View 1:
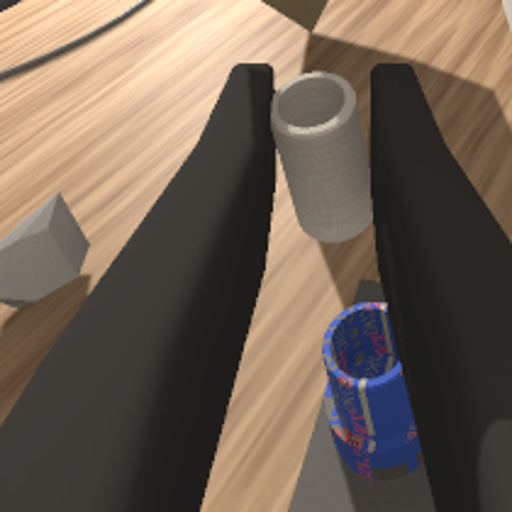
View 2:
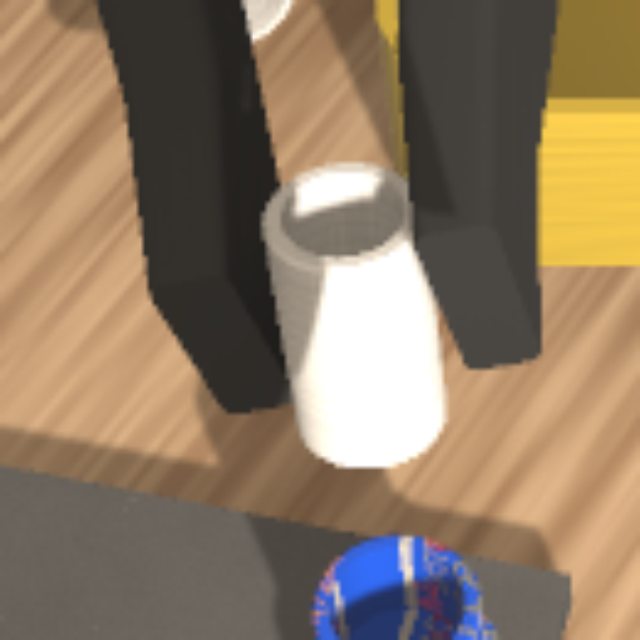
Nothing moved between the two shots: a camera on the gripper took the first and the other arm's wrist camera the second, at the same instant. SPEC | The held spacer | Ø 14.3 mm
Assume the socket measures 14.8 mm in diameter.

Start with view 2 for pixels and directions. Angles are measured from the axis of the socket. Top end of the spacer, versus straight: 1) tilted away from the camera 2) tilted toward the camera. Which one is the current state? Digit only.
1
